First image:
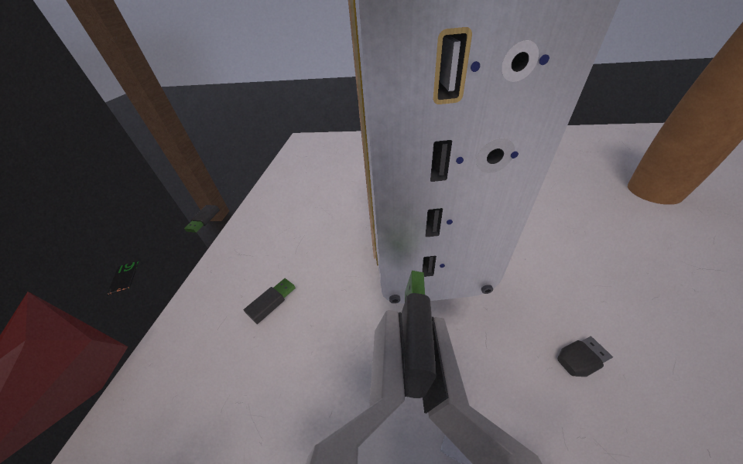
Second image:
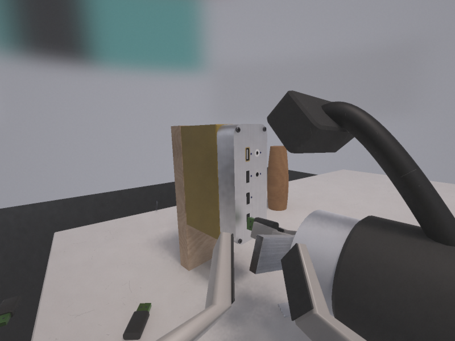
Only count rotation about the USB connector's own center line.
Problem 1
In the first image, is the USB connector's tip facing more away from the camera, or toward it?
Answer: away
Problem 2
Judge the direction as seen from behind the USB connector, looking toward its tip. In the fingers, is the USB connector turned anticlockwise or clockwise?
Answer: anticlockwise
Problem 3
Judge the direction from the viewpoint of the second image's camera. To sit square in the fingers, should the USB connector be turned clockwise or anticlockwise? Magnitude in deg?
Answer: clockwise, 7°
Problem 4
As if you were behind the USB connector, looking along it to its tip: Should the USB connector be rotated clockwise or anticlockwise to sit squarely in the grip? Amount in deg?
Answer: clockwise, 7°
